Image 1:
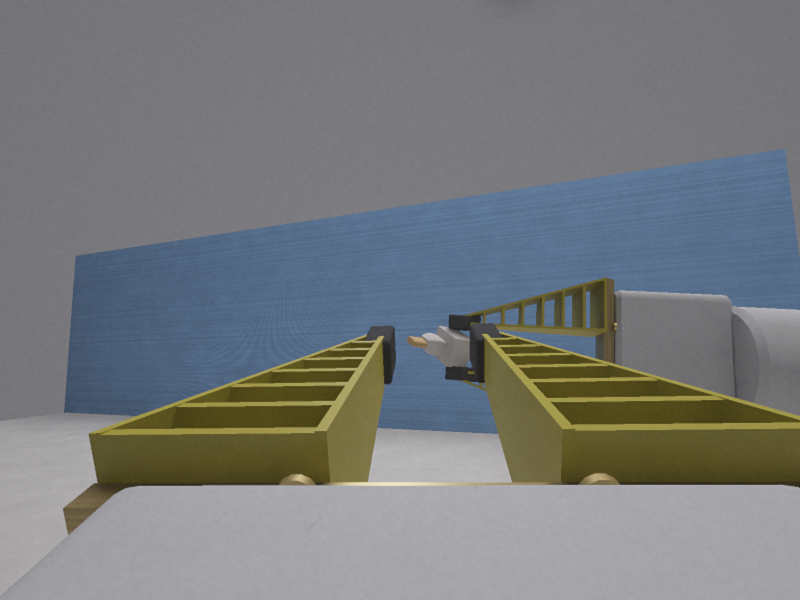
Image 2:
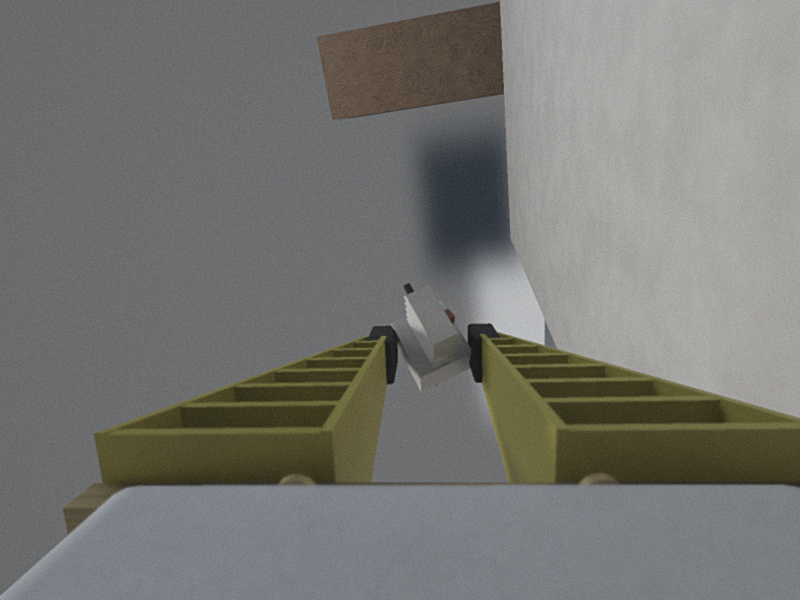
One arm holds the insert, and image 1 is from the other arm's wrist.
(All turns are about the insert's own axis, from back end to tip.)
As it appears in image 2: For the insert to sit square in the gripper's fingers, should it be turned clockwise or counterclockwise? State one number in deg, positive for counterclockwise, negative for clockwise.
-25.8
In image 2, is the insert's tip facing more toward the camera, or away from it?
Away
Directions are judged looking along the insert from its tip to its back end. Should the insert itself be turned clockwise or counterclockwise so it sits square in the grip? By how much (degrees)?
Counterclockwise, 25.8°
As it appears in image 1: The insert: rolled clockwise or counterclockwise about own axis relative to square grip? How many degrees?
Clockwise, 25.8°
